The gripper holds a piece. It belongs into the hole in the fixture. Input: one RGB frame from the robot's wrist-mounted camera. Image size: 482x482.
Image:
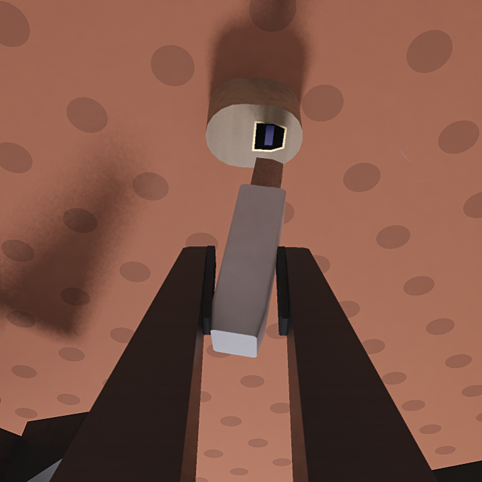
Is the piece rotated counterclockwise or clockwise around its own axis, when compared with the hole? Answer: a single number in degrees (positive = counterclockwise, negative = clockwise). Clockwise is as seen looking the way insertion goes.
4
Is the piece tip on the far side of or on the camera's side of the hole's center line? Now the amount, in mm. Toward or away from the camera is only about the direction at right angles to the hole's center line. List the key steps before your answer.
Leading end at (269, 168), hole at (269, 137)
Gap along the axis ≈ 8.8 mm
Pushed straight in, it lands at (268, 149)
Its miss has a component of 12.7 px away from the camera
Scale that way ≈ 2.97 px/mm
Offset = 12.7 / 2.97 = 4.3 mm
Answer: Far side, 4.3 mm
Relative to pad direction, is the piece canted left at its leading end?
No
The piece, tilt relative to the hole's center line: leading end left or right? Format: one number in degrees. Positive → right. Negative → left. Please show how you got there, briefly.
Leading end at (269, 168)
50 mm back along its center line: (236, 334)
If it were straight, that would be at (276, 315)
The difference has a component of 42.0 px left
At about 4.69 px/mm, that's 42.0 / 4.69 = 9.0 mm
Its rear end leans asin(9.0 / 50) = 10° that way, so its leading end points right
Answer: 10
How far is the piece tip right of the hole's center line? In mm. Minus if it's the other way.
-0.3
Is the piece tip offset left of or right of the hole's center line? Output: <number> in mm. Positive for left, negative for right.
0.3
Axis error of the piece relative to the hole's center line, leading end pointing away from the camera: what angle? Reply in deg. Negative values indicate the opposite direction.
-10
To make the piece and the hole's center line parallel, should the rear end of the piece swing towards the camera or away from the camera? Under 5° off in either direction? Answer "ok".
Towards
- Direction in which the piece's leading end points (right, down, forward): [0.18, -0.81, 0.56]
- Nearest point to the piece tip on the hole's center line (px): (270, 155)
